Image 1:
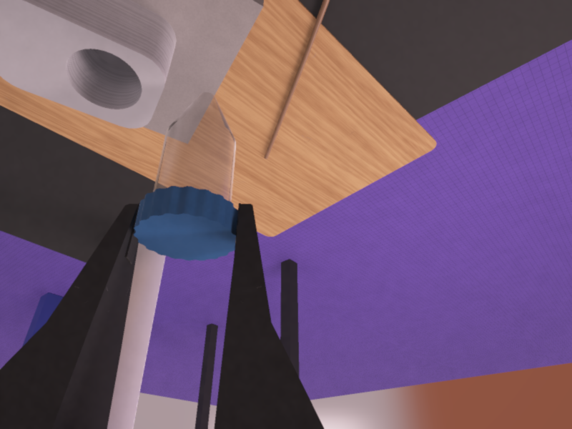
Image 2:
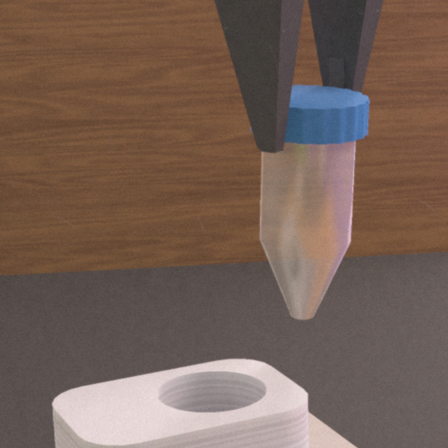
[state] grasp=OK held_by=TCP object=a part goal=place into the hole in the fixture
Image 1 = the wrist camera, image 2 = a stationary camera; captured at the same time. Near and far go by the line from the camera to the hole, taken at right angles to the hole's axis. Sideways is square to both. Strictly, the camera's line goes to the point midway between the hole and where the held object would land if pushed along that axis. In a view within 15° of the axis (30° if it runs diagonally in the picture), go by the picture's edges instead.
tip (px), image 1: (207, 98)
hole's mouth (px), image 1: (104, 81)
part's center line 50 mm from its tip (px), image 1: (191, 206)
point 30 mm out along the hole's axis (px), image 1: (82, 134)
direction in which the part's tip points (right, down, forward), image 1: [0.00, -0.85, 0.52]
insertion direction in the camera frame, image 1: [0.00, -0.82, 0.57]
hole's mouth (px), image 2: (211, 391)
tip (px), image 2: (302, 315)
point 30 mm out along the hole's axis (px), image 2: (207, 280)
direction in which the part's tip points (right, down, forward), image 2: [-0.04, 0.94, 0.34]
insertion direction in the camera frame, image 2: [0.01, 0.95, 0.31]
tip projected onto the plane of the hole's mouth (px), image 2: (302, 343)
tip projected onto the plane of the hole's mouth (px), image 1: (210, 84)
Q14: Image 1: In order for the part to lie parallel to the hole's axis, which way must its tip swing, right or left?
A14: right
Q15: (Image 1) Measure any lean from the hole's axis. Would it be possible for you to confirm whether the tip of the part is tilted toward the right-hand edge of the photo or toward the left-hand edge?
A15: It is tilted toward the left-hand edge.
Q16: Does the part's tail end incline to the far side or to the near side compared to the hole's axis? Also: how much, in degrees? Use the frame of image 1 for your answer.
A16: far side, 3.0 degrees
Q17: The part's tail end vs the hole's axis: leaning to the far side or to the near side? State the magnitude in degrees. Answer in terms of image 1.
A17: far side, 3.0 degrees
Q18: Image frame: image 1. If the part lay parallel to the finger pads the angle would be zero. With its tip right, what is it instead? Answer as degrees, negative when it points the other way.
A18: 0.0
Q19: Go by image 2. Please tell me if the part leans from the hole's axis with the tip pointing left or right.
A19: left
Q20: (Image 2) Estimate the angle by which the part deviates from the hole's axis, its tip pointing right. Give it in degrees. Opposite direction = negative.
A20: -2.8
